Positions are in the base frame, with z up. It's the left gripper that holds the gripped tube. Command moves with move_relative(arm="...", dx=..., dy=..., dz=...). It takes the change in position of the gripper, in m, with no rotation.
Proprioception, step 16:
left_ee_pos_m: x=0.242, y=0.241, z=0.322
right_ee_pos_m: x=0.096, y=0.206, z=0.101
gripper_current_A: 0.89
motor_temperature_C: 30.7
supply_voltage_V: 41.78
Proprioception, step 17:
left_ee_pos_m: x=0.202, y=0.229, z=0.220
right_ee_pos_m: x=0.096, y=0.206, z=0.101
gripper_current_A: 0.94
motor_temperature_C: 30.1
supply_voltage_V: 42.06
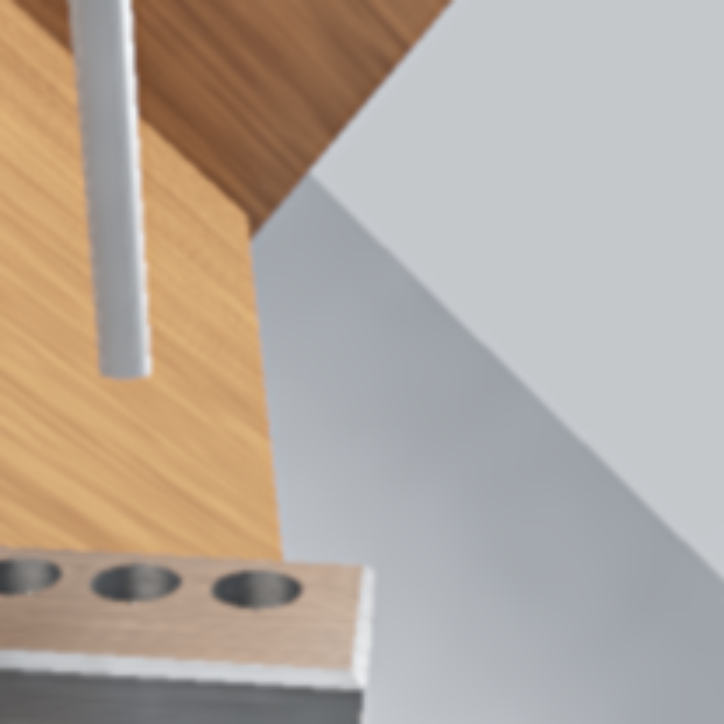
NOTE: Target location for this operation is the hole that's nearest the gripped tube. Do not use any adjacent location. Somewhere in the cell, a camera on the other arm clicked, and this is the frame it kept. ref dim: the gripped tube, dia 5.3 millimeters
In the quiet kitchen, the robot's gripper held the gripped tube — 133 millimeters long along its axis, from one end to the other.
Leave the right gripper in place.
move_relative(arm="right", dx=0.000, dy=0.000, dz=0.000)
